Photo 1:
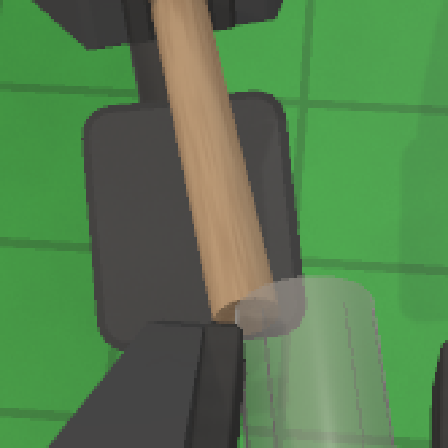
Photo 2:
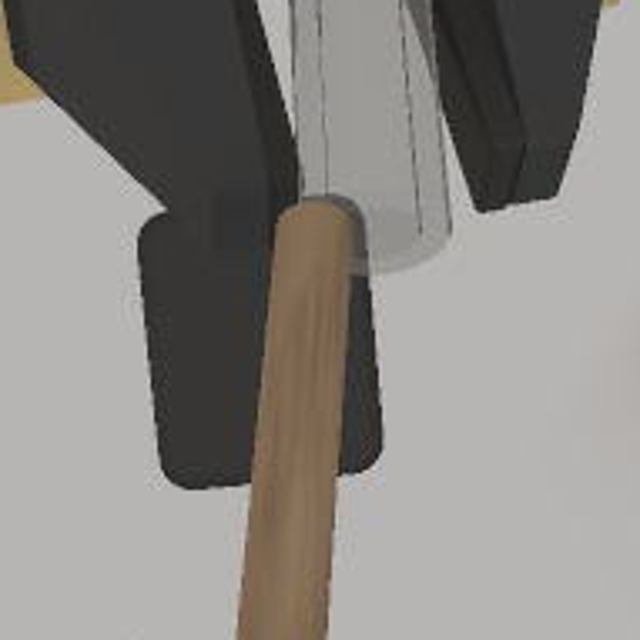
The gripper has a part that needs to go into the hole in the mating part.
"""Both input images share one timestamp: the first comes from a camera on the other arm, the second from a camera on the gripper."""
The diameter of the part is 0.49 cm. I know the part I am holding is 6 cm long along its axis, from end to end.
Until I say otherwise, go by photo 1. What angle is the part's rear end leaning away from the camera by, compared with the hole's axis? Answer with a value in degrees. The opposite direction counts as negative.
6
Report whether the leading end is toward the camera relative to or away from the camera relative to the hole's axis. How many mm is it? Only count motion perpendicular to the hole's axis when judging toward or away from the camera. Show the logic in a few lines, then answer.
Leading end at (246, 316), hole at (303, 309)
Gap along the axis ≈ 0.7 mm
Pushed straight in, it lands at (247, 326)
Its miss has a component of 11.5 px away from the camera
Scale that way ≈ 6.17 px/mm
Offset = 11.5 / 6.17 = 1.9 mm
Final answer: away, 1.9 mm
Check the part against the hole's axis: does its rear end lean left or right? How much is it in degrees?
left, 7 degrees
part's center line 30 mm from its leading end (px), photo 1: (183, 28)
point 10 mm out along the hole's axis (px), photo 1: (290, 188)
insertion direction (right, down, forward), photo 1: [0.08, 0.83, -0.55]
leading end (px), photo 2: (315, 227)
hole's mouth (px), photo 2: (375, 234)
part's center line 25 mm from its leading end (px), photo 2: (287, 569)
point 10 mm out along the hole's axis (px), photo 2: (385, 367)
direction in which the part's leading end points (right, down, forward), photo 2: [0.11, -0.85, 0.52]
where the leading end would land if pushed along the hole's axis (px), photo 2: (314, 218)
